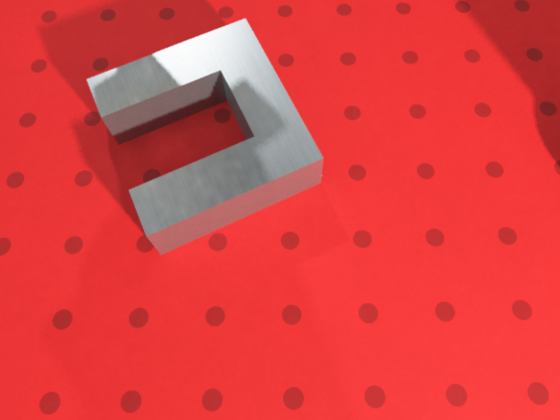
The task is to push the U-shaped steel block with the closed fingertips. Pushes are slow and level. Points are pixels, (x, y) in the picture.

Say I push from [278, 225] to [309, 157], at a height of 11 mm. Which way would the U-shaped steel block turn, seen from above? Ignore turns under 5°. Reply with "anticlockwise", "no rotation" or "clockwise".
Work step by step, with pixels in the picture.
In the picture, it goes mostly up.
The center of mass is at [216, 127]. Projected to the push's height, it's at [217, 131].
The push's line passes right of the center of mass.
Pushing up, right of the center of mass, turns it counterclockwise.
Answer: anticlockwise
